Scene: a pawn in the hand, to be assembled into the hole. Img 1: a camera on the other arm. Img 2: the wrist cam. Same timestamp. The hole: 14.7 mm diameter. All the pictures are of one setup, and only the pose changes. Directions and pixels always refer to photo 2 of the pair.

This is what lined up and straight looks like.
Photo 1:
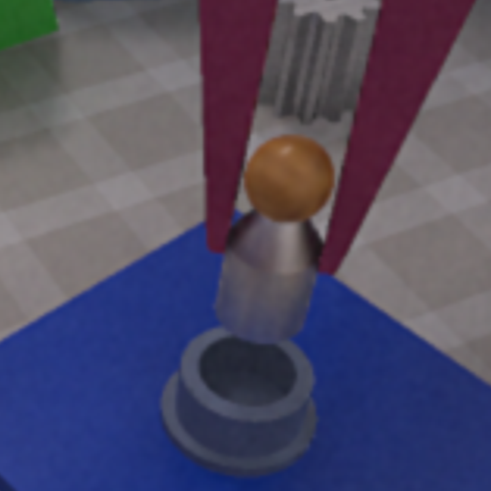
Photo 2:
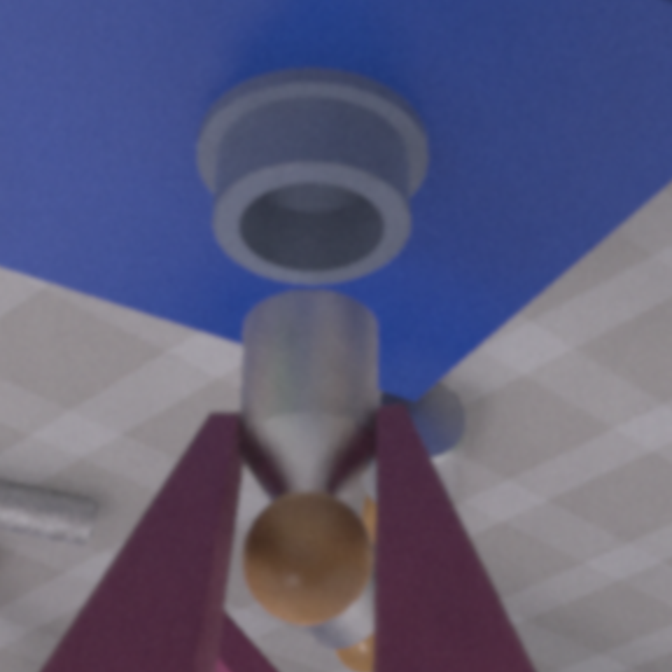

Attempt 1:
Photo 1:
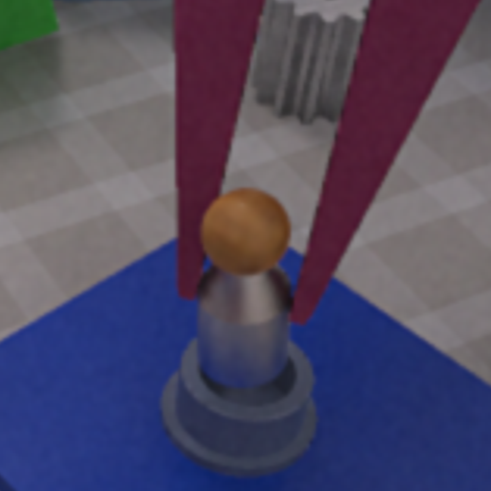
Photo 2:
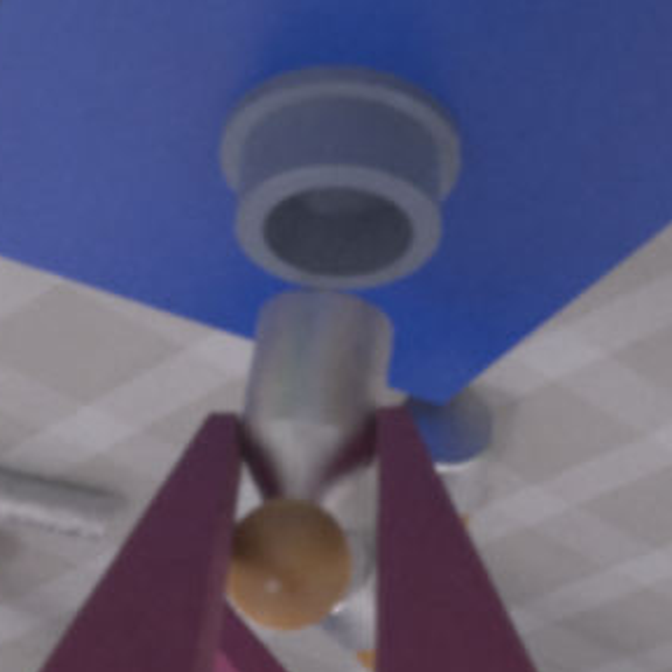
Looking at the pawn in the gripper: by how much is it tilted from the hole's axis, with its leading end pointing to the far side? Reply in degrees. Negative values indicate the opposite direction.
-5
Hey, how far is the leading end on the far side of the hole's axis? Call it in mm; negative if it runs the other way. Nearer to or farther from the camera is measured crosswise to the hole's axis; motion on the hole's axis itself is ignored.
4.5
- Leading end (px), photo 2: (326, 320)
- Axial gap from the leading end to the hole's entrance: 7.1 mm

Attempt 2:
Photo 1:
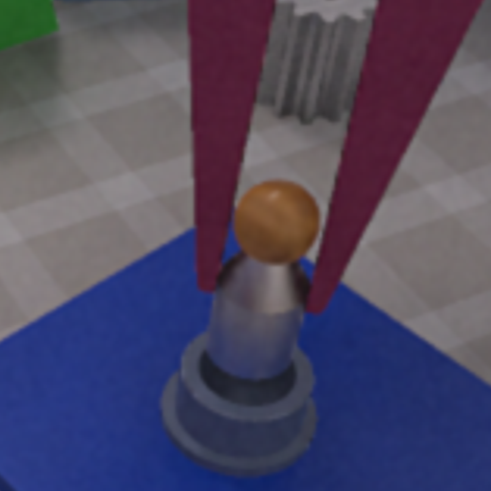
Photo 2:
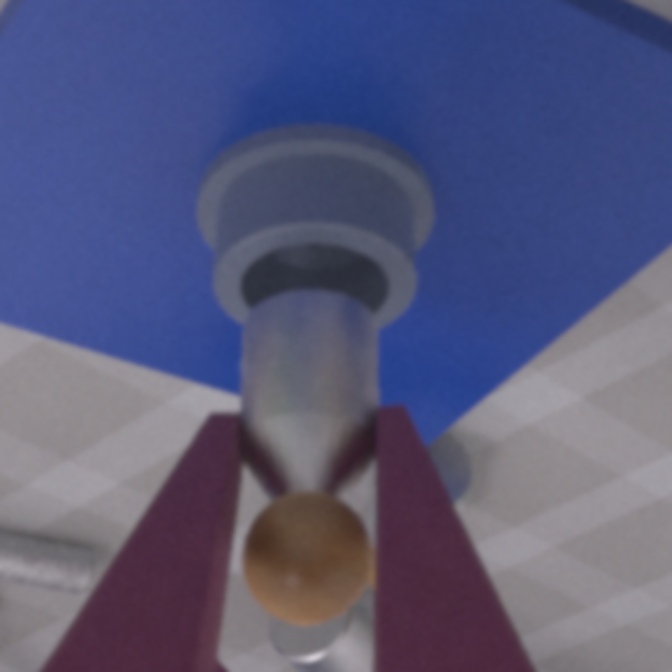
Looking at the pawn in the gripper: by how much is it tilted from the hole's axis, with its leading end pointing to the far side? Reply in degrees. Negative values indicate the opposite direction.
0
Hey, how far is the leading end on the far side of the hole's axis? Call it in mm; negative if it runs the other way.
0.1
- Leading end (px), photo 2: (310, 324)
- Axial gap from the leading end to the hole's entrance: 4.3 mm

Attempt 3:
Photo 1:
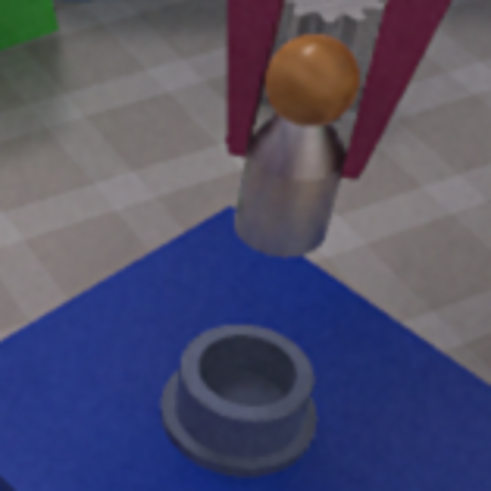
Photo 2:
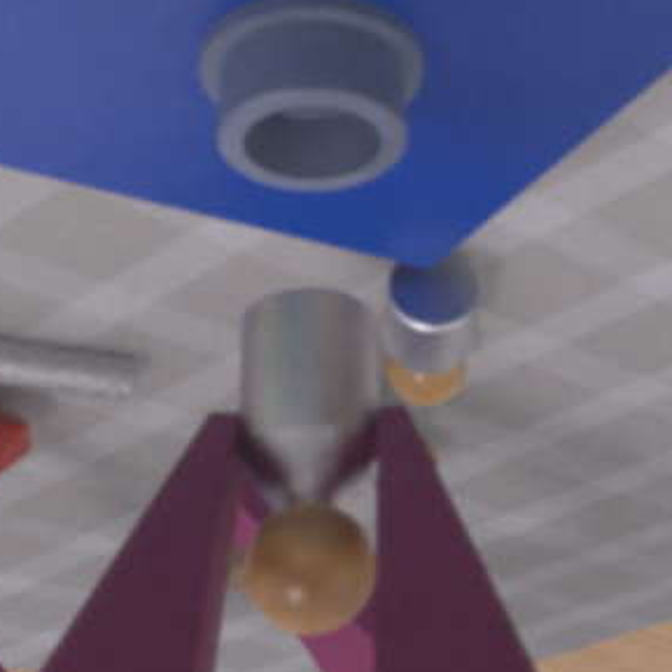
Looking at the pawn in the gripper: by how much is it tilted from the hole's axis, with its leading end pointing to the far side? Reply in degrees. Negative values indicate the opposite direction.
0
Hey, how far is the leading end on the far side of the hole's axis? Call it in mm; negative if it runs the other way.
-5.8
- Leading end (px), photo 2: (308, 317)
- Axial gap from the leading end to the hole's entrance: 23.2 mm

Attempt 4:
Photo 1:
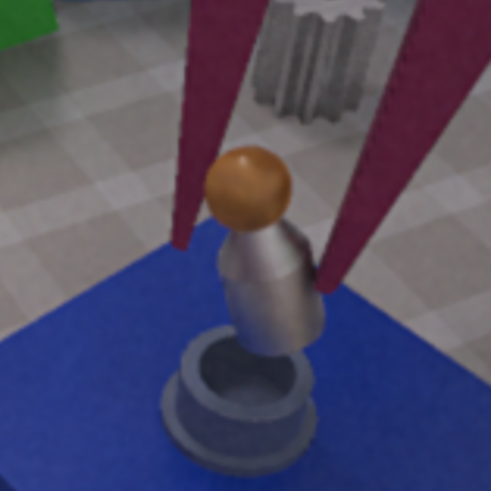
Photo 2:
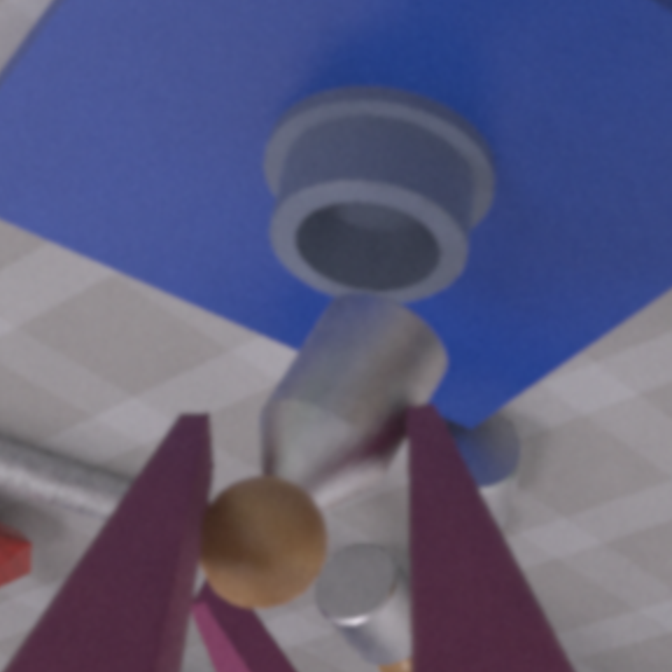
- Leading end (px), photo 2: (388, 335)
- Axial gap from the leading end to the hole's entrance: 10.2 mm
